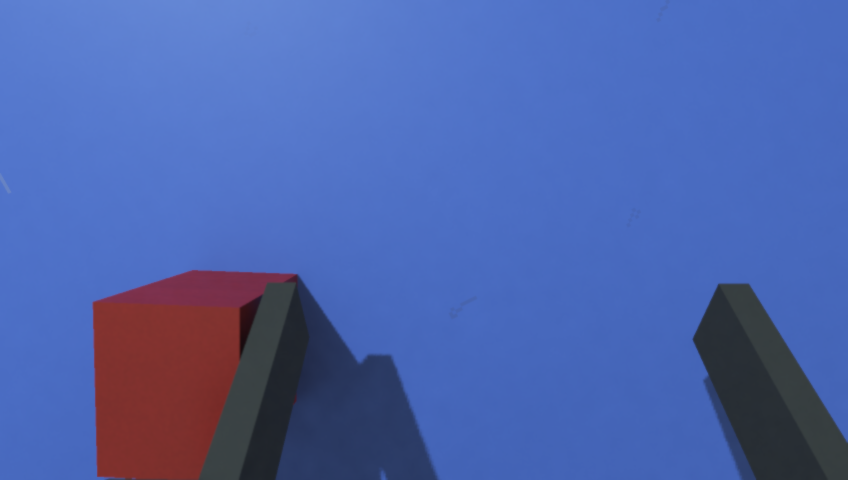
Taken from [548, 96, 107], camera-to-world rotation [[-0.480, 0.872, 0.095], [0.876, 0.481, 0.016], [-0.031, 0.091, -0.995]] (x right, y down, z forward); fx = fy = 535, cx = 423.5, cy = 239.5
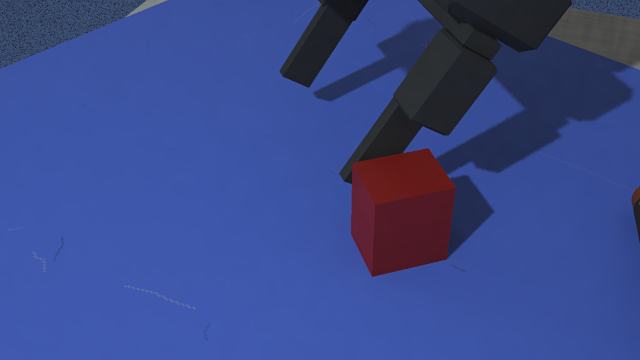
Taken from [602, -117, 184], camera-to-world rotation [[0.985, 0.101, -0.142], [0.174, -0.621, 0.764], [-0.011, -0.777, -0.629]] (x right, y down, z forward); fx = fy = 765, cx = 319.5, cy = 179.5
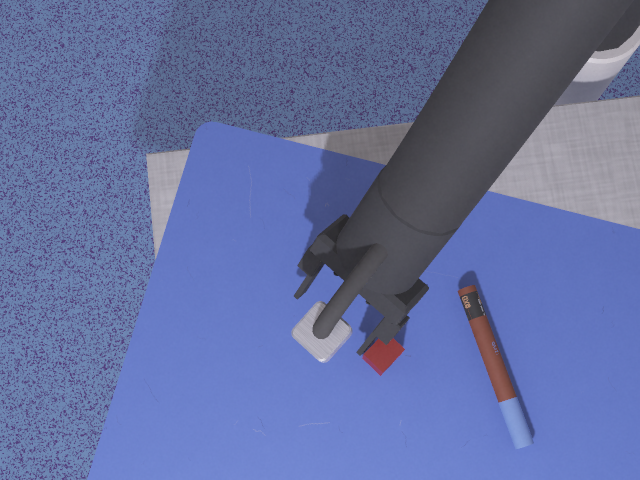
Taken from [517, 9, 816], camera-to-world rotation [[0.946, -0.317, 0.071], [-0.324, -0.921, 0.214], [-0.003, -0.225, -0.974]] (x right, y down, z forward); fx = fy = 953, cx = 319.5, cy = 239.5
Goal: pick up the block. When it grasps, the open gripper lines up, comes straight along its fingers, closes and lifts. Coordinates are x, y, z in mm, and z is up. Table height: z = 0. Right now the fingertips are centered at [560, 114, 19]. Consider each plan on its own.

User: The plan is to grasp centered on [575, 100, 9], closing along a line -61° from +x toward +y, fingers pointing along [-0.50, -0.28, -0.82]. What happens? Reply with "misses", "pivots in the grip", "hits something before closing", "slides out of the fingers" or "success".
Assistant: hits something before closing

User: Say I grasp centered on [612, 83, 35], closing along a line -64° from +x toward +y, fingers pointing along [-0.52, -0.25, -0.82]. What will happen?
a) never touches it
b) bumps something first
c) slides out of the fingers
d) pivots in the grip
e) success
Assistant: a
